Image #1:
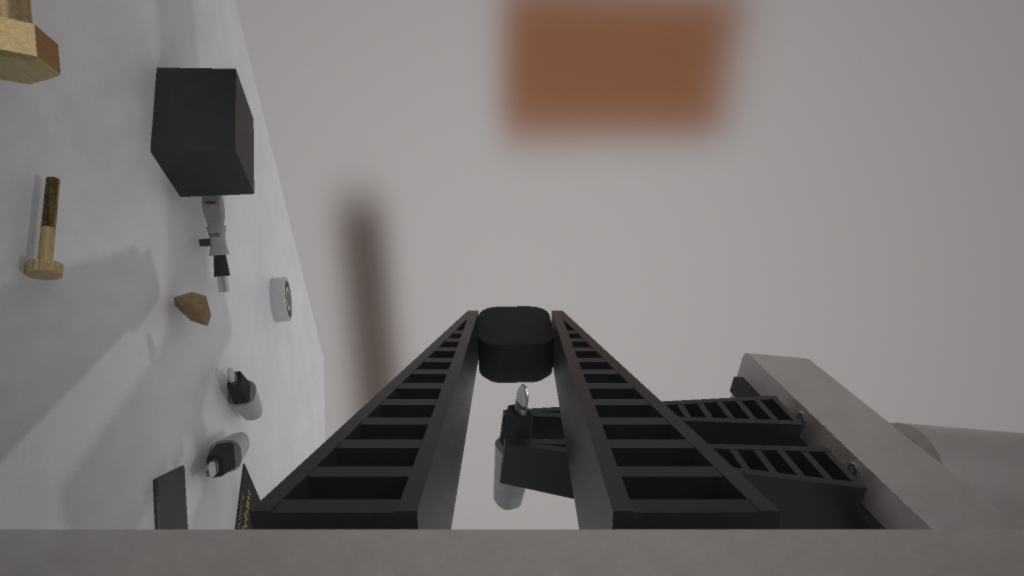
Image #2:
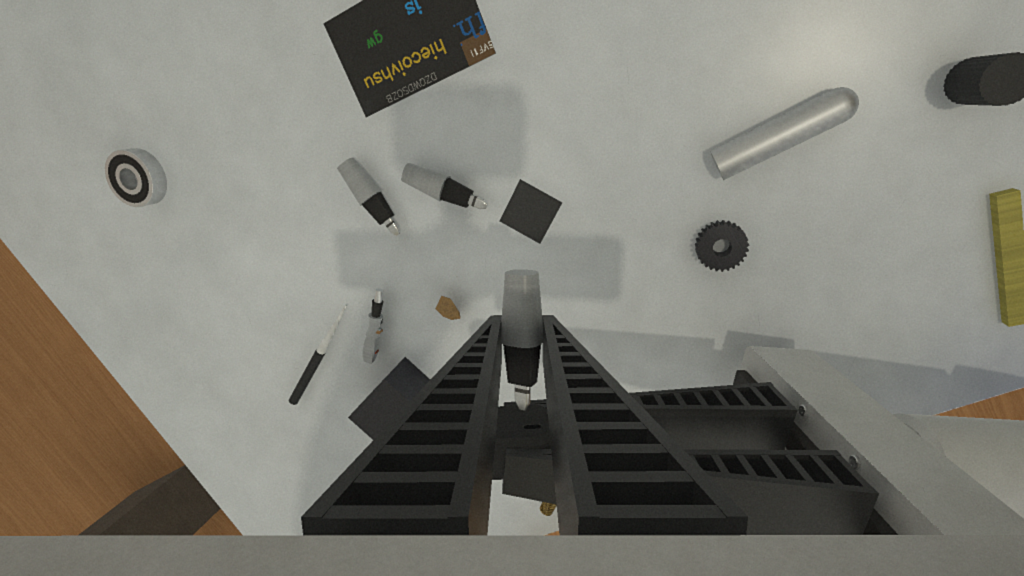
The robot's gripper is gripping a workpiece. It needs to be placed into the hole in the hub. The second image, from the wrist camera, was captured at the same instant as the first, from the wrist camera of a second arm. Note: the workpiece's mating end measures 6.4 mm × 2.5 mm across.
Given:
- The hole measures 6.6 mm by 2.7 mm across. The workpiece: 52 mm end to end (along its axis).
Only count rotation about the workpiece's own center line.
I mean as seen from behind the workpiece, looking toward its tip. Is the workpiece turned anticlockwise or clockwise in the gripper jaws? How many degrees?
27° clockwise
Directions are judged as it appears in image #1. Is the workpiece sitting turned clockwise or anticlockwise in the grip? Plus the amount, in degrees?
27° anticlockwise
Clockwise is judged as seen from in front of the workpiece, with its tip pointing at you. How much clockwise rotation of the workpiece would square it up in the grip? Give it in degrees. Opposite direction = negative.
27
